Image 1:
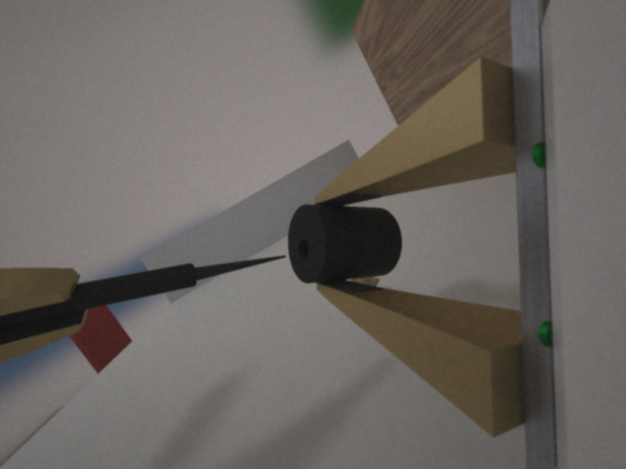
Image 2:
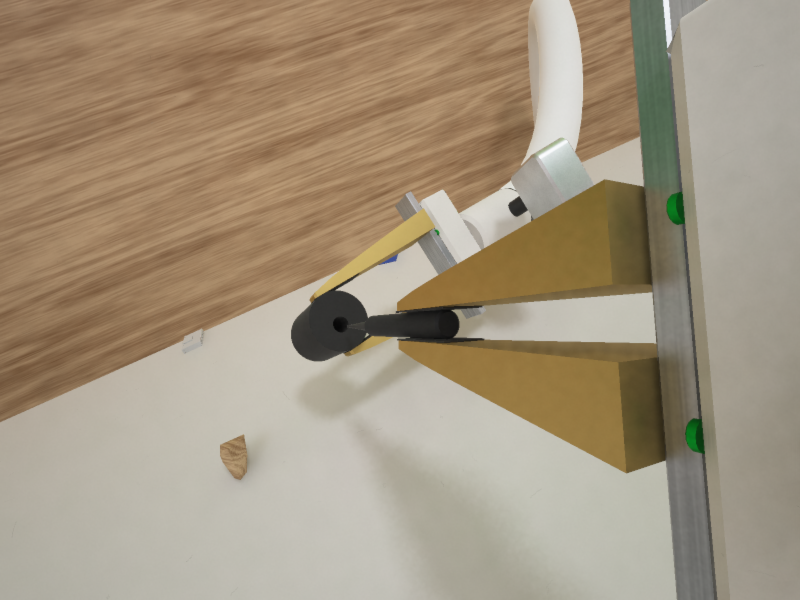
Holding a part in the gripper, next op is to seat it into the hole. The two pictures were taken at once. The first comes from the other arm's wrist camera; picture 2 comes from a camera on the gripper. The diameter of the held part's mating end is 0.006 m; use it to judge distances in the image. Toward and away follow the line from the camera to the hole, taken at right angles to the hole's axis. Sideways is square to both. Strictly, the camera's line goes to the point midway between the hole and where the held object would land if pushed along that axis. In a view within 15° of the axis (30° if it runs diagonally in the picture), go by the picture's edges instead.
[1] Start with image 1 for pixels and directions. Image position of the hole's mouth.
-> (303, 248)

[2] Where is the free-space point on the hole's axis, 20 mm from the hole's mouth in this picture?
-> (265, 250)

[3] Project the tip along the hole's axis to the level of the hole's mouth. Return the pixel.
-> (302, 255)

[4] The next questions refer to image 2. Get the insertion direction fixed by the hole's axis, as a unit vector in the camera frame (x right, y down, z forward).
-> [-0.47, 0.27, 0.84]

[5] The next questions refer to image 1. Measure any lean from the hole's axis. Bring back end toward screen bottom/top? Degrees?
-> Toward screen top, 8.1°

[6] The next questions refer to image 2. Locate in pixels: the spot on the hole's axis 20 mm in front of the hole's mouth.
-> (352, 317)

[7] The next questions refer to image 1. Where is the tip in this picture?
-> (285, 256)

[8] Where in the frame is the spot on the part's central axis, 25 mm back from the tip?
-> (233, 266)

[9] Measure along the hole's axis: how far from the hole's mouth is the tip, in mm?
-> 9 mm

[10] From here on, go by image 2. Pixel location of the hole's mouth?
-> (340, 324)

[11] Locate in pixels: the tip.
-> (347, 326)

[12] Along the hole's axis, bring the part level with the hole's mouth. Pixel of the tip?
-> (342, 329)

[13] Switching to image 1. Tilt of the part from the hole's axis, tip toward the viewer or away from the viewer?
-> toward

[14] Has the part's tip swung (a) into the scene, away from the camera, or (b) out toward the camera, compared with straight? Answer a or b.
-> b

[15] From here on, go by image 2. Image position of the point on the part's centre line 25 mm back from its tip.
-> (362, 326)

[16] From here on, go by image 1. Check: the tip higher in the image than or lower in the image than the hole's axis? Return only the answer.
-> lower

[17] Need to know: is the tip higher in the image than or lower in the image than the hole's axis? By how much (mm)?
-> 3 mm lower
